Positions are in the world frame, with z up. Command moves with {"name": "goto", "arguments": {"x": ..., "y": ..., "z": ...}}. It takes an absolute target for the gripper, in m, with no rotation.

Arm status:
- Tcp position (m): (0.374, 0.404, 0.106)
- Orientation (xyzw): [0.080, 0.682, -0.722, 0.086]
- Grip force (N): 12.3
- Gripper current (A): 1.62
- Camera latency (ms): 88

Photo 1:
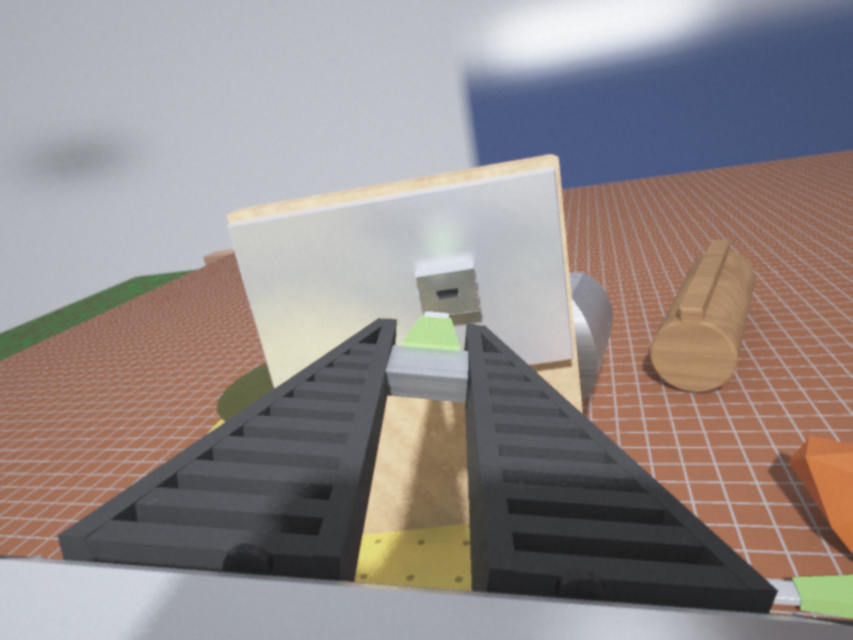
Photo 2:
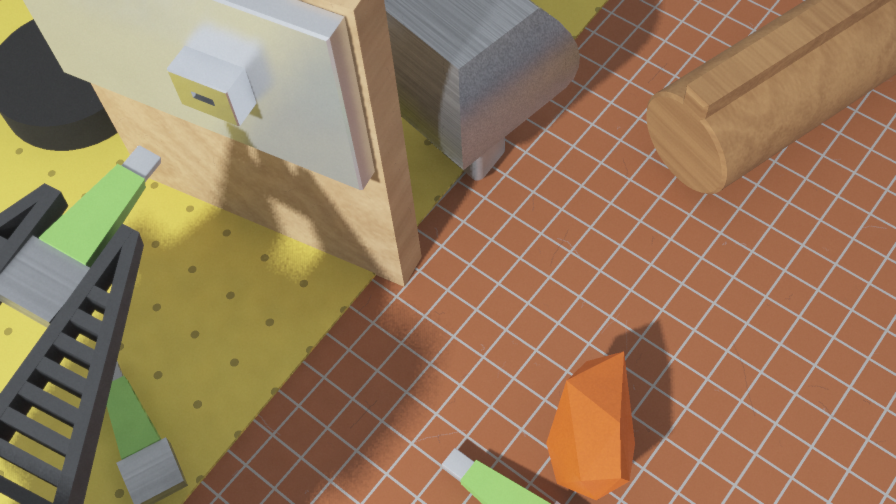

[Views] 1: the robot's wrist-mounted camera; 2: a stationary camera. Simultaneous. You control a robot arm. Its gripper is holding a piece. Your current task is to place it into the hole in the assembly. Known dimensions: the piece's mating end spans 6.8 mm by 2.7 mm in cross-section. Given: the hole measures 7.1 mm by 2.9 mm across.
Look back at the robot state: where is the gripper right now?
(0.374, 0.404, 0.106)
